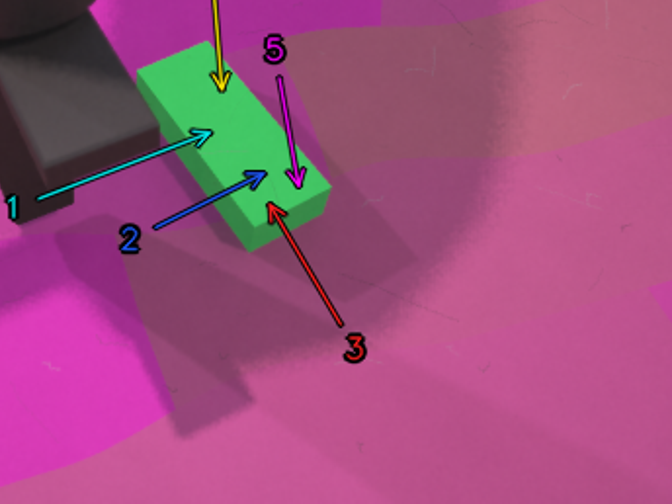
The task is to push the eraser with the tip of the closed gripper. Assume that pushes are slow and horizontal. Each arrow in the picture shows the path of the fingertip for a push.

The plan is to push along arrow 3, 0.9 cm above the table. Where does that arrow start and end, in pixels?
From [340, 324] to [270, 204]

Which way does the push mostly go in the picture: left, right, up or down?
up

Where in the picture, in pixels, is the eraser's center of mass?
[226, 140]

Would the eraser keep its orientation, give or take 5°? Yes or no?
Yes
